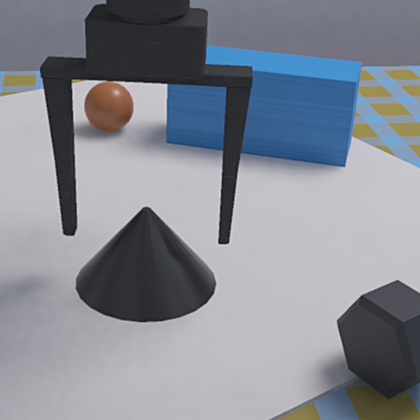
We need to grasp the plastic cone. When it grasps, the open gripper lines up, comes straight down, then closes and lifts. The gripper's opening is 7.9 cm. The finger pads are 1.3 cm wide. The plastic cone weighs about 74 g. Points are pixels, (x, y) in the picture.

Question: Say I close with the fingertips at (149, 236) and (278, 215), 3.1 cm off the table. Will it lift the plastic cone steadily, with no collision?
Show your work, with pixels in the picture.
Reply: Way in: a finger hits the plastic cone at (141, 208).
Answer: No.
